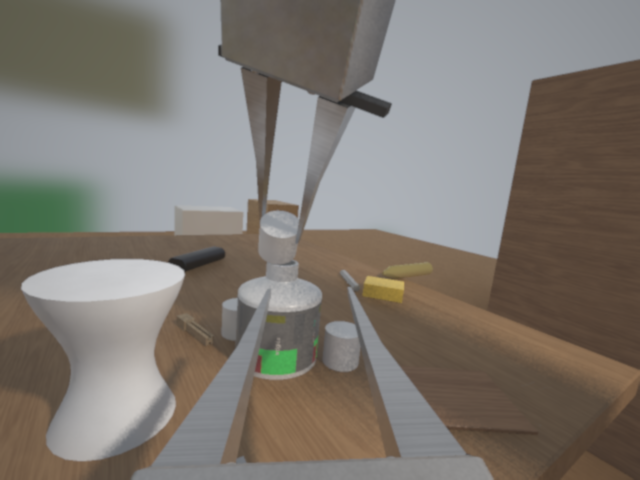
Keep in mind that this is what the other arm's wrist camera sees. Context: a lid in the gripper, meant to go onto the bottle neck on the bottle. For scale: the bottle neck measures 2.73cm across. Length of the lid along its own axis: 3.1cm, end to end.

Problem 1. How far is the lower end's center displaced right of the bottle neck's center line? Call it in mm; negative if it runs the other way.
-5.4
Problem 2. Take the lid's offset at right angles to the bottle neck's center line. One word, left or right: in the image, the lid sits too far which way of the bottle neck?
left
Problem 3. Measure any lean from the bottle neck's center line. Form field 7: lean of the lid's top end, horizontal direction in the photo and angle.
Right, 3°
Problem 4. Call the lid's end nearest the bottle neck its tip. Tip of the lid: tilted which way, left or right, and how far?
3° to the left
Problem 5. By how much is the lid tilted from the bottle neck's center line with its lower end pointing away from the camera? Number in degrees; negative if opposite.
33
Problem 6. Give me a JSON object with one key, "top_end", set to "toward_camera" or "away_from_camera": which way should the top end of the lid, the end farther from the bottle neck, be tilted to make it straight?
{"top_end": "away_from_camera"}
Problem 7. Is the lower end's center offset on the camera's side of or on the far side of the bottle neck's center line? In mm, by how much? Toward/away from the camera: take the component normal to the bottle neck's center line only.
Can't tell exactly from this view: somewhere between 5.0 mm to the camera's side and 9.0 mm to the far side. I'd look again from closer, or from another side.
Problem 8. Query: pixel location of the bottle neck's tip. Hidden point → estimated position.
(282, 262)
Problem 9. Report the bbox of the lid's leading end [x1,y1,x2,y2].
[258, 237, 295, 264]
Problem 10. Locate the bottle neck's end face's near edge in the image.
(282, 266)
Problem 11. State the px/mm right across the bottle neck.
1.2
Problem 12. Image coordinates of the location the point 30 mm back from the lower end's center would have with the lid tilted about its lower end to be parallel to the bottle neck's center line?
(279, 216)
